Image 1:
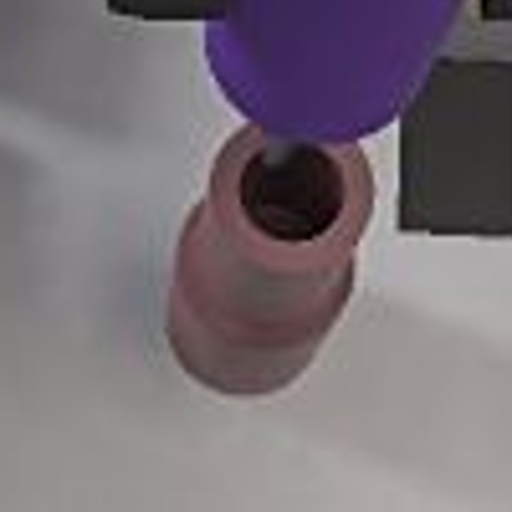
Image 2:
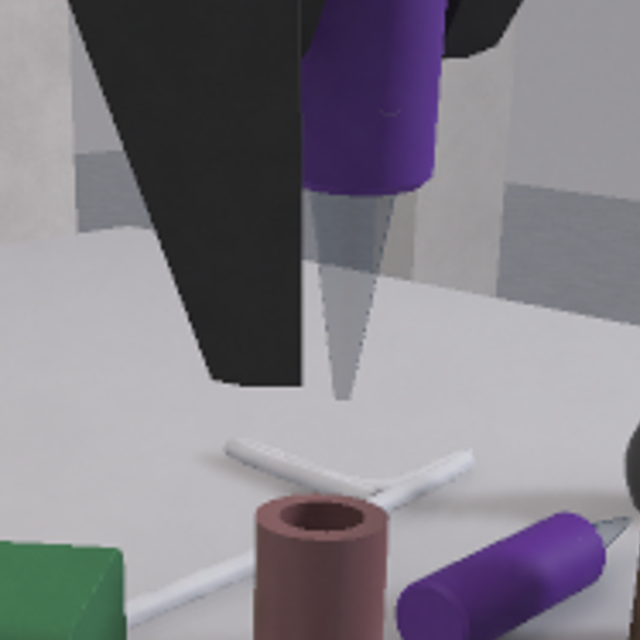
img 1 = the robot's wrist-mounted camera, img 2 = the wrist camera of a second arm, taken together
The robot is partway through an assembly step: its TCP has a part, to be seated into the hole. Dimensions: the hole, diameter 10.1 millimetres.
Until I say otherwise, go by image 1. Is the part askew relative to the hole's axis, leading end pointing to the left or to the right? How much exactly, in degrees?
1° left
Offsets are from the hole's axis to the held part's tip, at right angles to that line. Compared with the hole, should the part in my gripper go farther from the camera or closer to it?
It should go farther from the camera.
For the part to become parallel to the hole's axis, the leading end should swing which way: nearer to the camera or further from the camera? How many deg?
5° further
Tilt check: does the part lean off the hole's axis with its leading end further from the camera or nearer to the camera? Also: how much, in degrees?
5° nearer
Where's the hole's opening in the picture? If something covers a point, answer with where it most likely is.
(292, 190)
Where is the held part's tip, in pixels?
(274, 156)
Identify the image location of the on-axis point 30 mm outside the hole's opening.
(328, 90)
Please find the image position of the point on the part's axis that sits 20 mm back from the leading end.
(307, 67)
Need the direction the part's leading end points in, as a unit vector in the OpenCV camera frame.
[-0.04, 0.25, 0.97]
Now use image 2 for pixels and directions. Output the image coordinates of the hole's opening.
(322, 516)
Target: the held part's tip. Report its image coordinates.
(342, 397)
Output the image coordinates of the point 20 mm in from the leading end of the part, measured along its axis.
(350, 220)
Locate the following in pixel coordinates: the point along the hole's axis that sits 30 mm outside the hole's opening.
(330, 254)
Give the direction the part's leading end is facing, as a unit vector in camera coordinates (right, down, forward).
[-0.04, 0.87, 0.50]
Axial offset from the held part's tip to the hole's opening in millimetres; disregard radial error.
13.6 mm
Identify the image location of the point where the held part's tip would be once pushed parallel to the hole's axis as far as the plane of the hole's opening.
(338, 509)
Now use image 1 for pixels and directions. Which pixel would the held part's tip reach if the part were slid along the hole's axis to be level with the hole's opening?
(261, 197)
